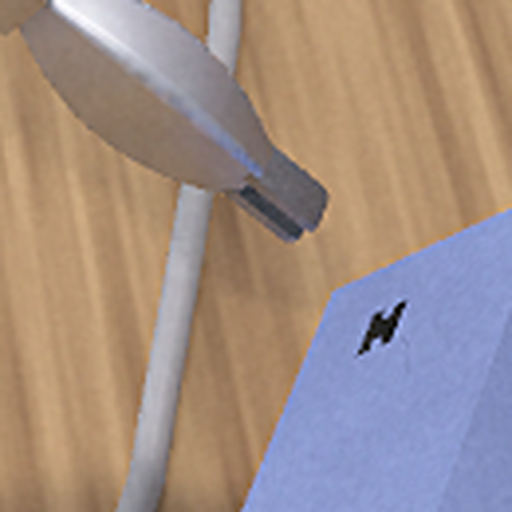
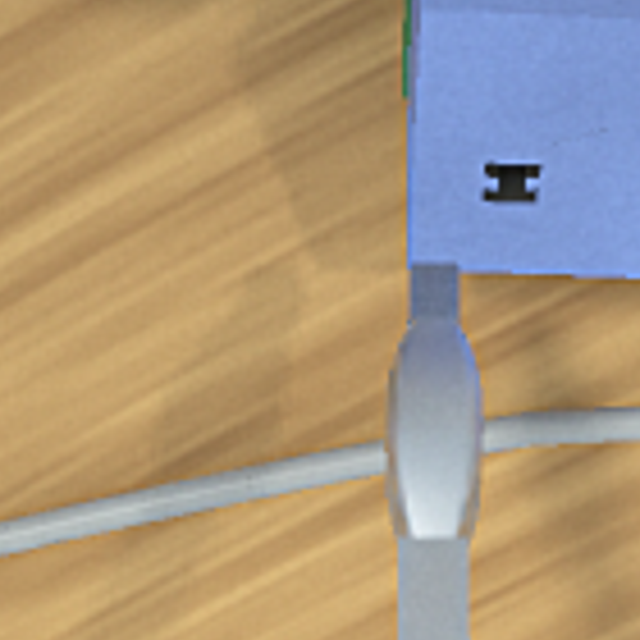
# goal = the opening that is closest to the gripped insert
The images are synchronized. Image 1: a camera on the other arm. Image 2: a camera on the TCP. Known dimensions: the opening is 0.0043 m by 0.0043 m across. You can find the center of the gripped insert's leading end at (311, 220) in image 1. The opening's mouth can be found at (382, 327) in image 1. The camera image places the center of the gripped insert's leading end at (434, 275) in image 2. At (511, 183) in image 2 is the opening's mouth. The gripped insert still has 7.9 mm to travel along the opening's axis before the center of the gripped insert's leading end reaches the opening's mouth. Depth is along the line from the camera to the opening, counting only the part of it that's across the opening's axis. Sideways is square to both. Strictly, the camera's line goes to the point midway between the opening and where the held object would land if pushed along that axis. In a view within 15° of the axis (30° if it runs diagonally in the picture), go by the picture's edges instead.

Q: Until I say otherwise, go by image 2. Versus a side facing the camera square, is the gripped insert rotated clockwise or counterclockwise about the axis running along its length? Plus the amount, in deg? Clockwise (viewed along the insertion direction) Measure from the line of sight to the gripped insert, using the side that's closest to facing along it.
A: Hard to tell from this view: somewhere between 6 deg clockwise and 25 deg counterclockwise. A closer look or another angle would help.
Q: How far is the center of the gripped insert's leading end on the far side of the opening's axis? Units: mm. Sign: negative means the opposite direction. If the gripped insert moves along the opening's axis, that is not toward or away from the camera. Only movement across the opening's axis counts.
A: 2
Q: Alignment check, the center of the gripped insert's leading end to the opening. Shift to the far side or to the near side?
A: Near side
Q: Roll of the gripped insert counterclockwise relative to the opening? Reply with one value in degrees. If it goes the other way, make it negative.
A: 2
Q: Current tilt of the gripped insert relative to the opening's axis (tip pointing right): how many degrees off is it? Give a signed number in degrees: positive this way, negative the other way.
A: 1
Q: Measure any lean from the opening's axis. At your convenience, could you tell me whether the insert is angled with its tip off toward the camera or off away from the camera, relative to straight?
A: Toward
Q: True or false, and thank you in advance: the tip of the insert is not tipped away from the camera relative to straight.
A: True
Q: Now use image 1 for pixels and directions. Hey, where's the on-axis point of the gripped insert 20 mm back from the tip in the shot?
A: (107, 55)
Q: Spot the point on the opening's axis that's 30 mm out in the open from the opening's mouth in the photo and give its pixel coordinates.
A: (80, 78)
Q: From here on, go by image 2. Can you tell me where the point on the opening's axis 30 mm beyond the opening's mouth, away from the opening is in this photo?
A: (525, 482)
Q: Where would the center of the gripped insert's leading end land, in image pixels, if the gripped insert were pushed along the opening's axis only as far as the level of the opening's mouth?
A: (433, 205)
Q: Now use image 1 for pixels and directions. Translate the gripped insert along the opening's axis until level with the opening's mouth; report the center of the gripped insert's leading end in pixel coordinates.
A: (383, 281)
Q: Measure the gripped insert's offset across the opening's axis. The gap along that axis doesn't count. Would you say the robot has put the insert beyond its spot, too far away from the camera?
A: Yes
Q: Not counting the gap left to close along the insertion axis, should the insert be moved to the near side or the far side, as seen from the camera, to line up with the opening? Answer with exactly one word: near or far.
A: near
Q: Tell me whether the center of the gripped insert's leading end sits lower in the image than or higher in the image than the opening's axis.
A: Higher
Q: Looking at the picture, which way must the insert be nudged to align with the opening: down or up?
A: Down
